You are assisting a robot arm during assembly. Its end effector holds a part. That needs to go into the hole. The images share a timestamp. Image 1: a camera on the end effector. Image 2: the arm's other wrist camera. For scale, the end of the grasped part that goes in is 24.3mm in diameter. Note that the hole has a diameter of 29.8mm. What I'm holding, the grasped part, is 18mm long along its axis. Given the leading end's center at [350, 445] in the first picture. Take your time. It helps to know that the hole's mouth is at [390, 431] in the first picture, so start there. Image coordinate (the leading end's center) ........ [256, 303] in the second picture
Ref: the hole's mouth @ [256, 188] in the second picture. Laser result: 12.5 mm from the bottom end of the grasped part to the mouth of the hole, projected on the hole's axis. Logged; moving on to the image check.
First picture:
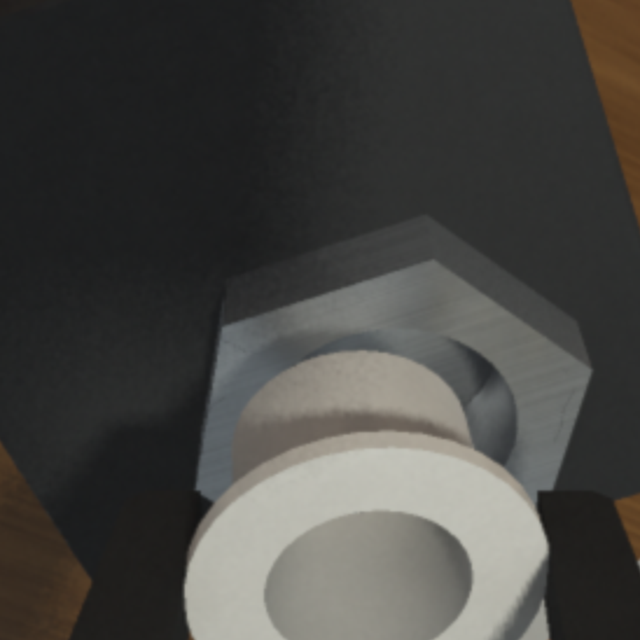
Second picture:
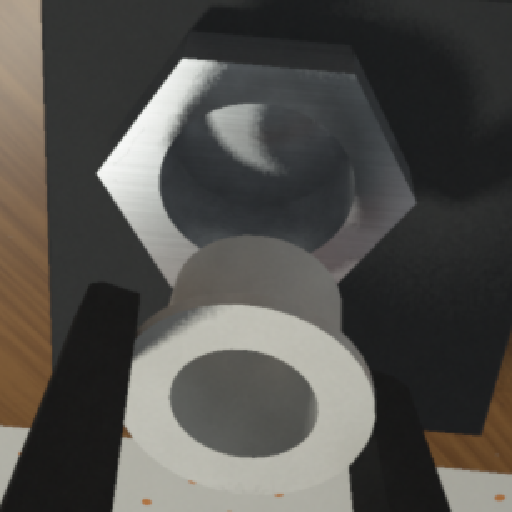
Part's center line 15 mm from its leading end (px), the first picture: [365, 561]
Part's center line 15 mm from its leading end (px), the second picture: [245, 385]
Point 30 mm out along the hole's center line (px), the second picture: [247, 338]
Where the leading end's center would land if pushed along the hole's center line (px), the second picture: [259, 245]
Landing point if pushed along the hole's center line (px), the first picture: [346, 365]

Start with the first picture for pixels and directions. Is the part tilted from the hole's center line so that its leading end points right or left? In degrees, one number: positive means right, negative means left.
-3

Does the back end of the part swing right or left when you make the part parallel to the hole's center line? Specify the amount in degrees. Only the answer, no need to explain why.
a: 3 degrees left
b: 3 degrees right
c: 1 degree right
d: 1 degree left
a

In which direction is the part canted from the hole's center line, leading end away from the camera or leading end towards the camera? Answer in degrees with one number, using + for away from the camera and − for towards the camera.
0

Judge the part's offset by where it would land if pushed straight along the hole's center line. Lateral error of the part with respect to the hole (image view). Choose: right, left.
Left

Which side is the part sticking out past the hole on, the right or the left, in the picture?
left

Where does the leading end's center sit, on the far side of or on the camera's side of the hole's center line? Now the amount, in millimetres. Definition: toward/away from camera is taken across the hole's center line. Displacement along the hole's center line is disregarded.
Camera's side, 10 mm

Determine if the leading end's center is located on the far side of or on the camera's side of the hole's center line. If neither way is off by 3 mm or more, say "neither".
Camera's side

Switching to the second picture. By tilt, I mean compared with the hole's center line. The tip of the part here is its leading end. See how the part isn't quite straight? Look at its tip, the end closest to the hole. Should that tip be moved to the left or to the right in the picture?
Left
